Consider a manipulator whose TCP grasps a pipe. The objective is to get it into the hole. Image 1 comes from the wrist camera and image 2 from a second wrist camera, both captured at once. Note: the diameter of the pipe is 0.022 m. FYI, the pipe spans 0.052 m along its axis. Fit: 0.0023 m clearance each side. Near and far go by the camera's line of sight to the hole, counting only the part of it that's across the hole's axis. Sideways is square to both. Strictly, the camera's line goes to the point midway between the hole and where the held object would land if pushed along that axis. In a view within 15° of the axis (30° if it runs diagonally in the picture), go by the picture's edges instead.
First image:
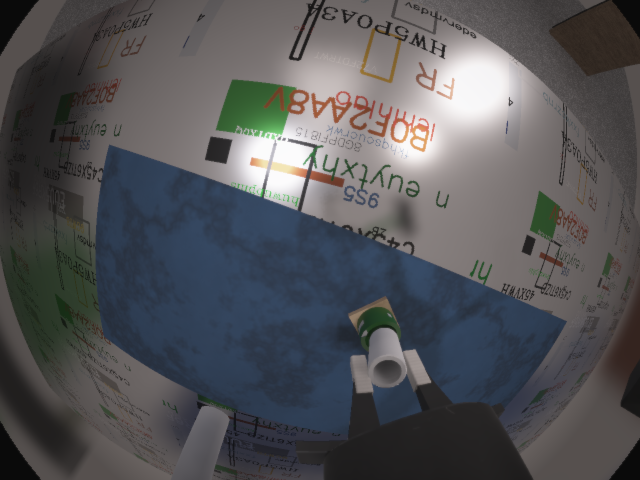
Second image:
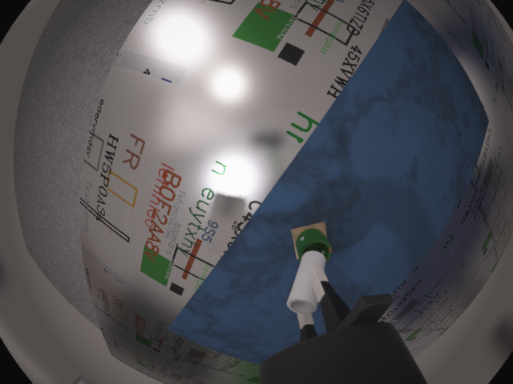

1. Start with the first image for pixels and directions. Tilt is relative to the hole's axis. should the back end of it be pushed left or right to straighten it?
right
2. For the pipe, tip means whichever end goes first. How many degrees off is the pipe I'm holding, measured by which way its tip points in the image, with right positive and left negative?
5°
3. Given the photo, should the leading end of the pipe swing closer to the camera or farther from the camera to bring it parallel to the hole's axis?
Closer
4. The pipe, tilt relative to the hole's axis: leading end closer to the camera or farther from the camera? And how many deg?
Farther, 21 deg
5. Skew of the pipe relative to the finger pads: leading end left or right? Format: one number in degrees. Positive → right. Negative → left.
13
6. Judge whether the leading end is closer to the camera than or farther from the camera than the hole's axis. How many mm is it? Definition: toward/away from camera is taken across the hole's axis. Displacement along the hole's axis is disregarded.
Closer, 4.0 mm
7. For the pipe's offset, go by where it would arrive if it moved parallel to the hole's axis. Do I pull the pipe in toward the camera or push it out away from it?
Push it out away from the camera, 4.0 mm.
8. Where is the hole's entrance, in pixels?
[381, 338]
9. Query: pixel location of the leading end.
[383, 341]
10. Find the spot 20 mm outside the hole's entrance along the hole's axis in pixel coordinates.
[387, 353]
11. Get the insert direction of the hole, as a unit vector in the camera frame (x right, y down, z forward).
[-0.02, -0.22, 0.98]
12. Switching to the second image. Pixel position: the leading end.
[313, 259]
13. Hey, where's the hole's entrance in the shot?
[315, 254]
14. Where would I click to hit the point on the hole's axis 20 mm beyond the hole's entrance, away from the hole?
[320, 266]
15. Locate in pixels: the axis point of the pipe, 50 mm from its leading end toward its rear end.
[301, 304]
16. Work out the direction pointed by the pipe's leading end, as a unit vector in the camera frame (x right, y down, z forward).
[0.37, -0.38, 0.85]
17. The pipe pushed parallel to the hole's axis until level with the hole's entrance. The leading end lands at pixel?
[311, 254]
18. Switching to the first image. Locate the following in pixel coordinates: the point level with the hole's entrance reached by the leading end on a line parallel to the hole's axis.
[381, 334]
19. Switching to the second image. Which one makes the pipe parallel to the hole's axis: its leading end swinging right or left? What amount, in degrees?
Left, 22 deg
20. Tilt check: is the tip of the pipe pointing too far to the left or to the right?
right
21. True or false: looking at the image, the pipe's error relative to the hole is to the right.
False
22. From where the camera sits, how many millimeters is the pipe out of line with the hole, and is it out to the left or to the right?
3.6 mm, to the left
